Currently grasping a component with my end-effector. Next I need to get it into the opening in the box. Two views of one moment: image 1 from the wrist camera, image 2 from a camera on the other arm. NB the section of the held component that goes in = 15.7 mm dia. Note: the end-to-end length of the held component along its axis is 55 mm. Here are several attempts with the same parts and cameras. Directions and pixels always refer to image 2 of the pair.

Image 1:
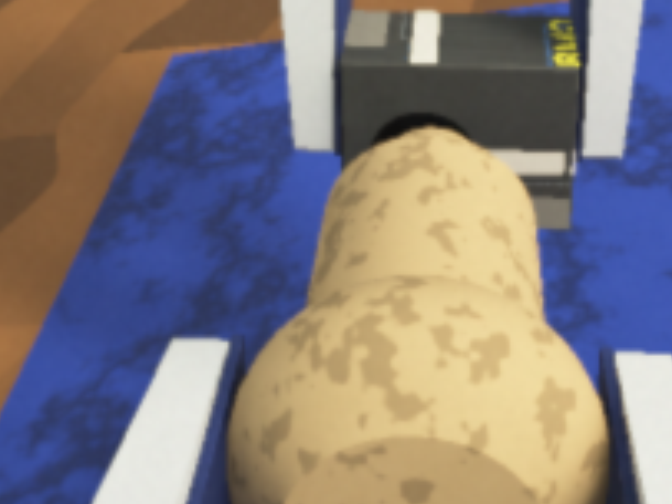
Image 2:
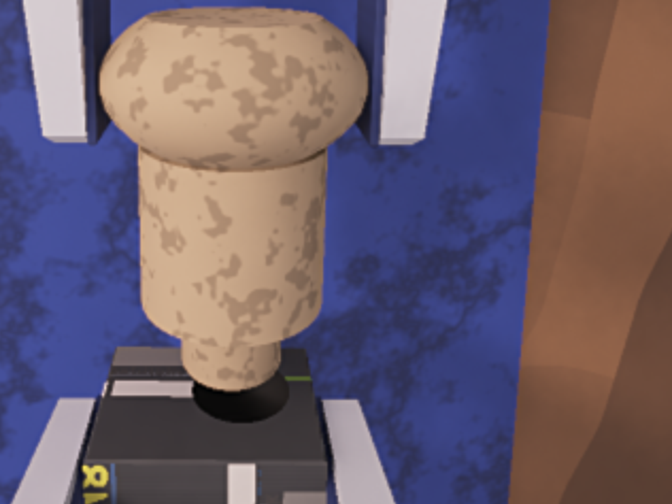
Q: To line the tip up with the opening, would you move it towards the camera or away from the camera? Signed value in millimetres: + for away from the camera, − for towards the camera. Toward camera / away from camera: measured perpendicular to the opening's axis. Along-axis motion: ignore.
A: 3
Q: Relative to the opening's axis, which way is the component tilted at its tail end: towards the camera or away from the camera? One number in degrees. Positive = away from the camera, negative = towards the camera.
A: 0
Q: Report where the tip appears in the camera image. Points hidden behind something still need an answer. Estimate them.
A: [231, 359]

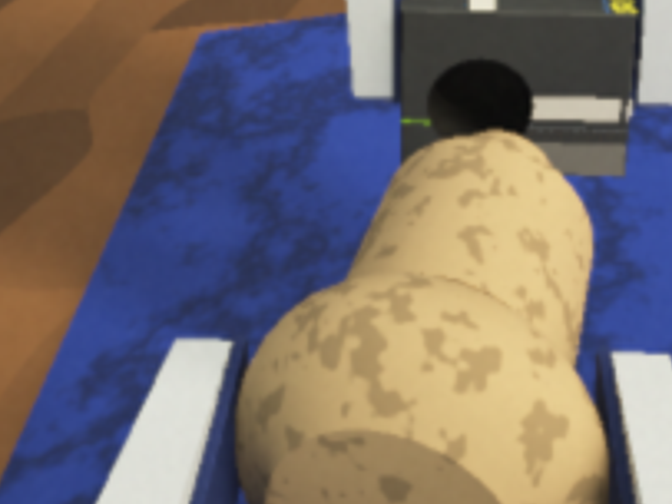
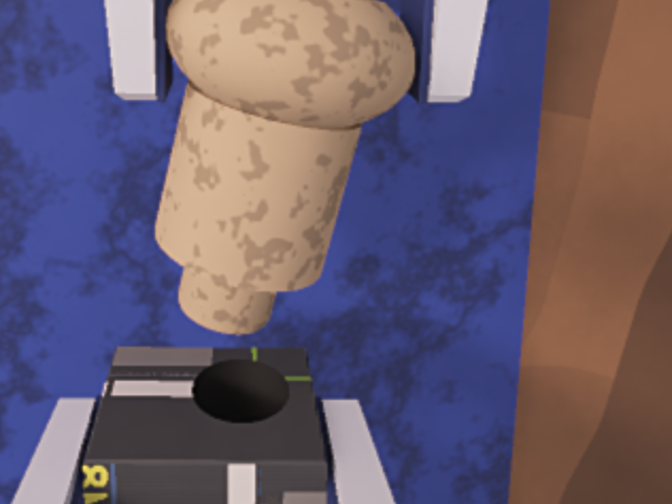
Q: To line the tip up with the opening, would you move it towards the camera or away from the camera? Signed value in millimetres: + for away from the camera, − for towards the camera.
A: -3
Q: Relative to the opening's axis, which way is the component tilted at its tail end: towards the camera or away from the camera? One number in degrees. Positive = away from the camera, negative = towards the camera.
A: 1
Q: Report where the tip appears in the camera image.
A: [223, 307]

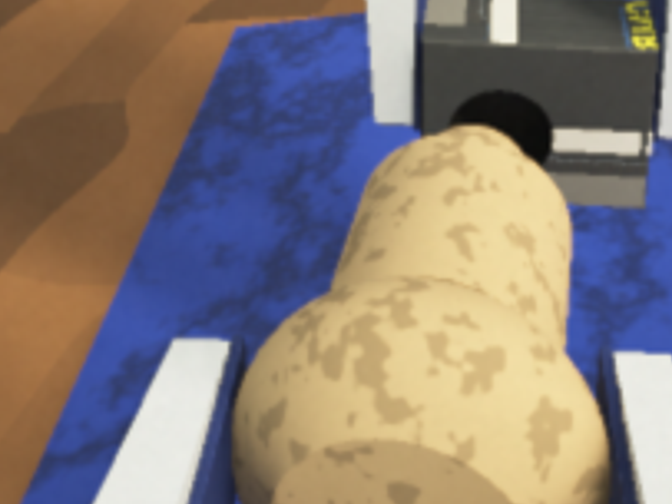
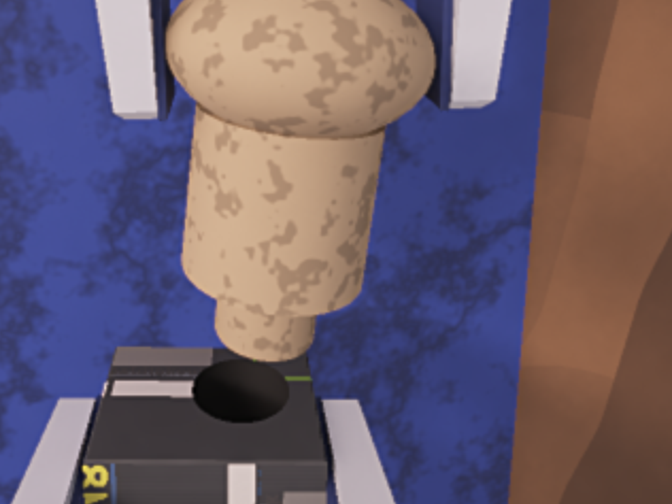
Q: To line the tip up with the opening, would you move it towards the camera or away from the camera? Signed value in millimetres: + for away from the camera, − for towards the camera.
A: 3
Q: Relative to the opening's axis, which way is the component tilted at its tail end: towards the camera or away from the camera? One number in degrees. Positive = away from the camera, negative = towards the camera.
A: 0
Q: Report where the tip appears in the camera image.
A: [263, 332]

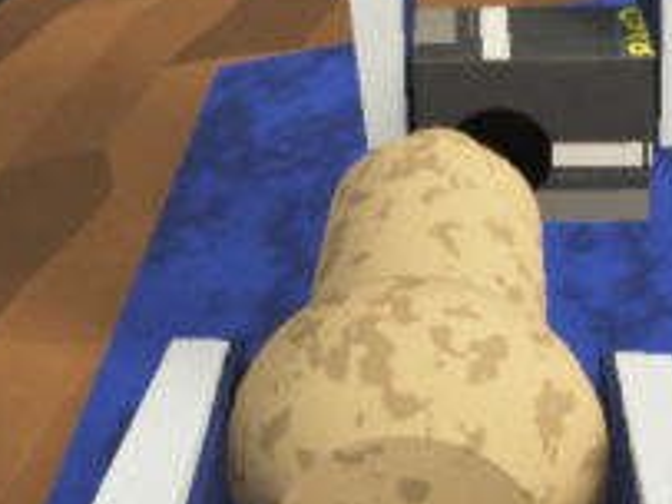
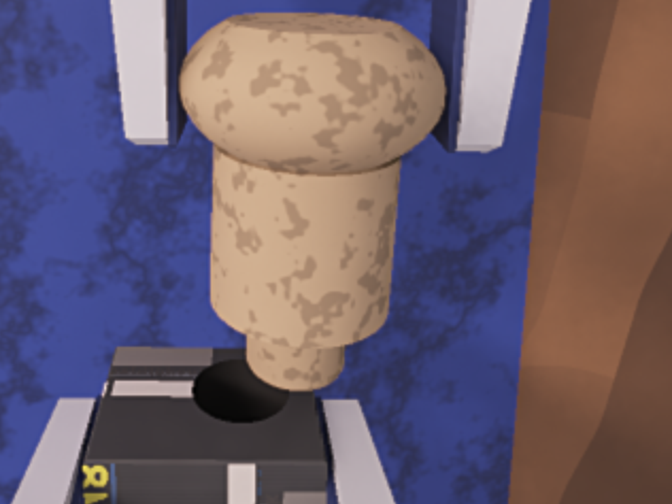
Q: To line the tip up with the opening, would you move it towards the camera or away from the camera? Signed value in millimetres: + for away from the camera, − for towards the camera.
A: 1
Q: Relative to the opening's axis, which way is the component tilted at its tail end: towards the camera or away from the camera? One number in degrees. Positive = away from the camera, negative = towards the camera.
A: 0
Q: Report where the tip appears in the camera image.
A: [294, 360]

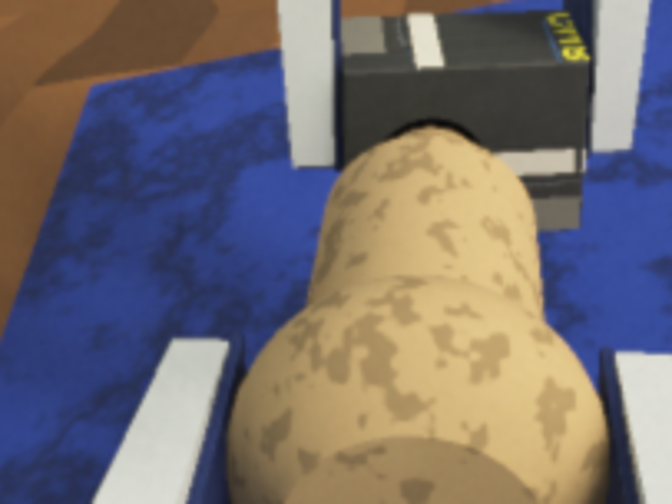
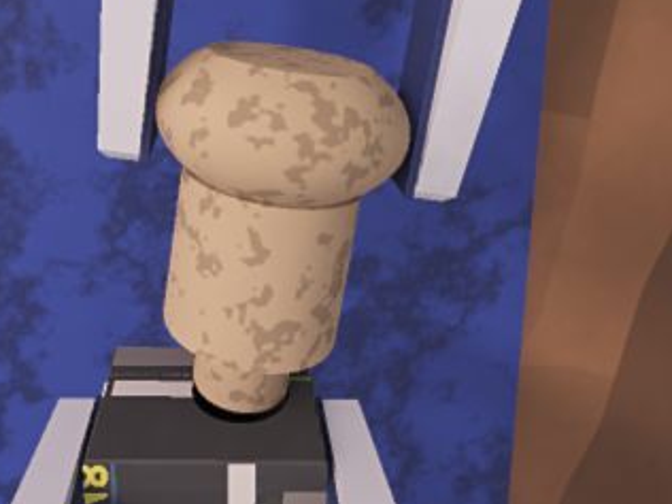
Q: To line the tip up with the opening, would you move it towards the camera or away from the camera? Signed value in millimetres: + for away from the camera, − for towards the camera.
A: 0
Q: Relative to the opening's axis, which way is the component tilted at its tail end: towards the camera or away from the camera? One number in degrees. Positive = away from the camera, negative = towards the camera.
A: 1
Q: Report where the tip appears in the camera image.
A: [239, 381]

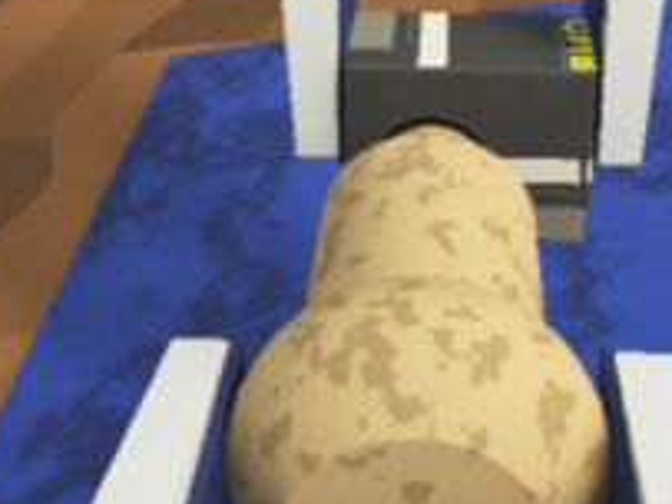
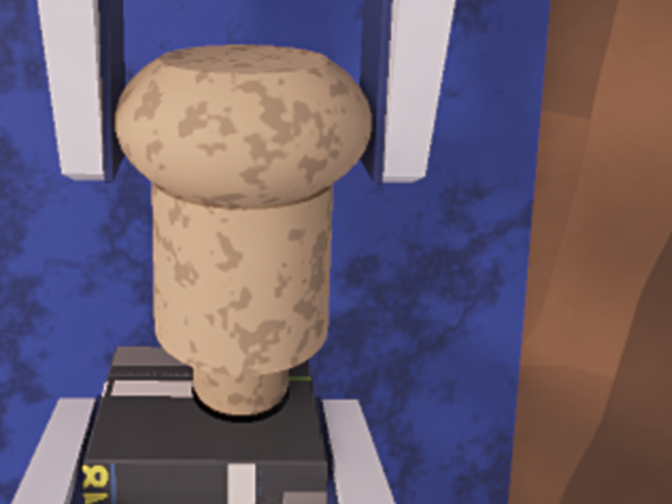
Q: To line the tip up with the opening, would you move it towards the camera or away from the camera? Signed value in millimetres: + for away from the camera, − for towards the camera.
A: 0
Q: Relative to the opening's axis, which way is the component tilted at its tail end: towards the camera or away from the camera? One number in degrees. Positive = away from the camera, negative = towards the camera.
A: 0
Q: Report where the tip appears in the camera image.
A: [240, 384]
